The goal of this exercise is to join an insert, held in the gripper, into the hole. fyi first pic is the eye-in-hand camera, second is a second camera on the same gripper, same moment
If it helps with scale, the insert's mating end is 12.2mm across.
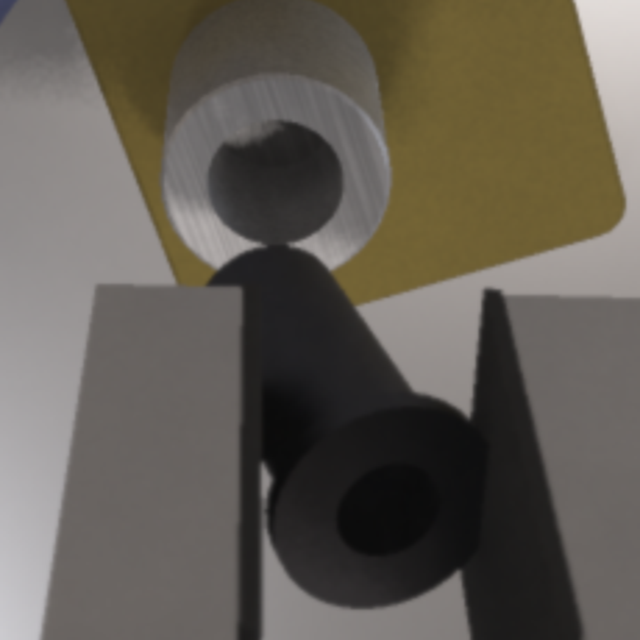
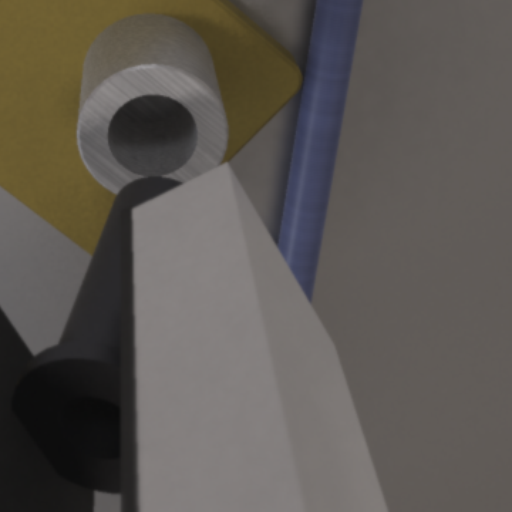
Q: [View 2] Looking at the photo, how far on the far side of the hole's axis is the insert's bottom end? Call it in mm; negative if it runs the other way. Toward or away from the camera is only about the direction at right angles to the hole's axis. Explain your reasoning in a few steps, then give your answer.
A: View 2: tip at x=162, y=219, hole at x=152, y=136
View 1: tip at x=267, y=312, hole at x=275, y=183
Let g be the gap along the axis, d the offset away from view 2's camera, and s the offset to the right in view 2
s ≈ 0.5 mm
In view 2 it looks 9.6 mm out along the axis: 0.44 g + 0.9 d = 9.6
In view 1 it looks 10.4 mm out along the axis: 0.42 g - 0.8 d - 0.43 s = 10.4
Solving: g = 23.6 mm, d = -0.9 mm
=> -0.9
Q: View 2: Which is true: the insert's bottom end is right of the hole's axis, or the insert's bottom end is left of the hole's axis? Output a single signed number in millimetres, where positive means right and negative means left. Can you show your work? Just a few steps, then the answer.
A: Tip at x=162, y=219, hole at x=152, y=136
Gap along the axis ≈ 23.8 mm
Pushed straight in, it lands at x=155, y=130
Its miss has a component of 3.7 px right
Scale that way ≈ 7.17 px/mm
Offset = 3.7 / 7.17 = 0.5 mm
=> 0.5
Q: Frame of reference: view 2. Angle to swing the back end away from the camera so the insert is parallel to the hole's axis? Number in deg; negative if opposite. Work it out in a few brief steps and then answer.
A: Tip at x=162, y=219
20 mm back along its center line: x=123, y=348
If it were straight, that would be at x=171, y=328
The difference has a component of 21.6 px farther from the camera
At about 8.79 px/mm, that's 21.6 / 8.79 = 2.5 mm
Its back end leans asin(2.5 / 20) = 7° that way, so its tip points closer to the camera
=> -7
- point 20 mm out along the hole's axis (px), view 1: x=277, y=284
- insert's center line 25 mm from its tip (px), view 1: x=366, y=474
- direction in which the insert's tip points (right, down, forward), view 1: [-0.27, -0.47, 0.84]
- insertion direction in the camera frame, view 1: [0.00, -0.49, 0.87]
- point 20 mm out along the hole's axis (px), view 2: x=157, y=209
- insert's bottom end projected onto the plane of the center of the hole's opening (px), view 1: x=266, y=189
